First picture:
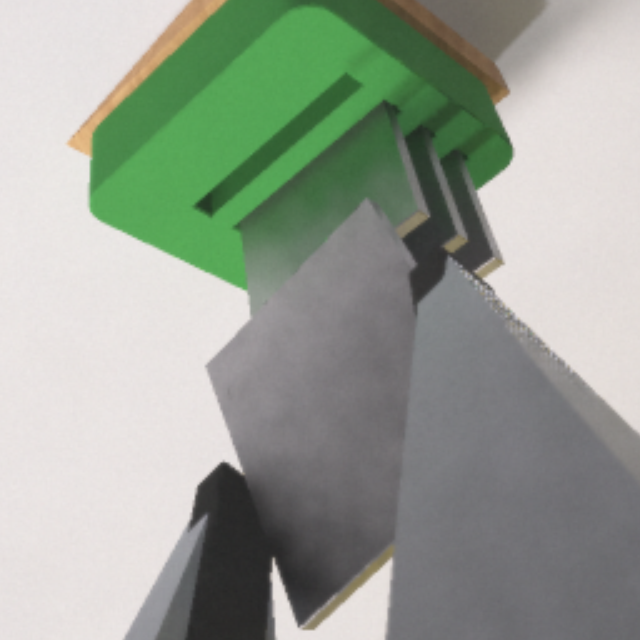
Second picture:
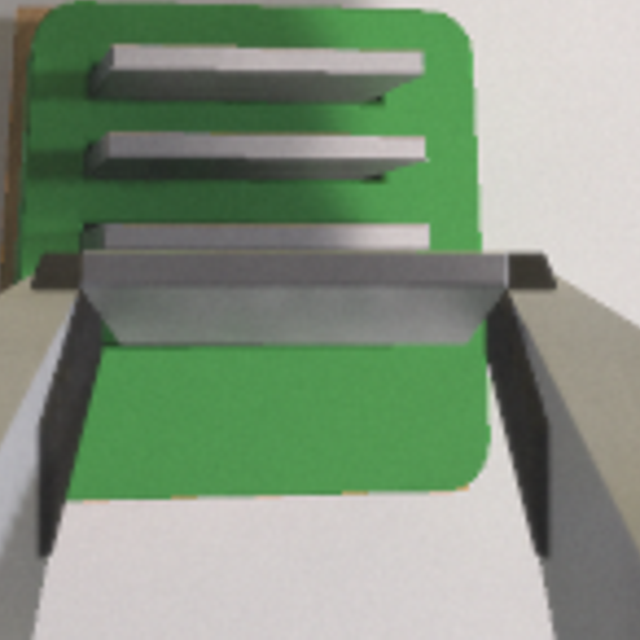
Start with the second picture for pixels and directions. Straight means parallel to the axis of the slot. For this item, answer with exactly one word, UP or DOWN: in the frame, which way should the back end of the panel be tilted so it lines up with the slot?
DOWN

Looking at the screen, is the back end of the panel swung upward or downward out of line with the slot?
upward

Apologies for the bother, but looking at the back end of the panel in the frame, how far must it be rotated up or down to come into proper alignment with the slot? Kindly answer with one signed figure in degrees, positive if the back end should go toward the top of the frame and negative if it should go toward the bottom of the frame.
-8.1°

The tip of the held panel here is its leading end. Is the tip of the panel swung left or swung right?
It's swung right.

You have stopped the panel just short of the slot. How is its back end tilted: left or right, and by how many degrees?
Left, 10.5°

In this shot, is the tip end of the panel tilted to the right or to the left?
It's tilted to the right.

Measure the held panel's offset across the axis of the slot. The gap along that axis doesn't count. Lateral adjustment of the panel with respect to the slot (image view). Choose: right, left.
Left
